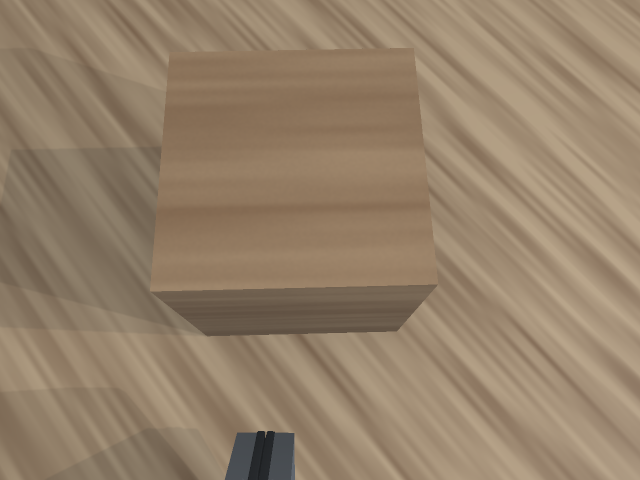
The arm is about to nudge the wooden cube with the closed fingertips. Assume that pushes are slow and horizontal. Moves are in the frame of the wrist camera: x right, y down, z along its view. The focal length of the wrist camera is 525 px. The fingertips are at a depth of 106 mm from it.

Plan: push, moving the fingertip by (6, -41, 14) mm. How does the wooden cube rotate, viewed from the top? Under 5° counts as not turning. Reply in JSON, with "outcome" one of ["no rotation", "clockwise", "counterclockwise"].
{"outcome": "no rotation"}

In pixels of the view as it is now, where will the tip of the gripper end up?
(299, 272)

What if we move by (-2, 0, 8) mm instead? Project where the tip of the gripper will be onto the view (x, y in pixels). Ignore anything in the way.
(263, 461)

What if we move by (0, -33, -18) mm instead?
(256, 330)
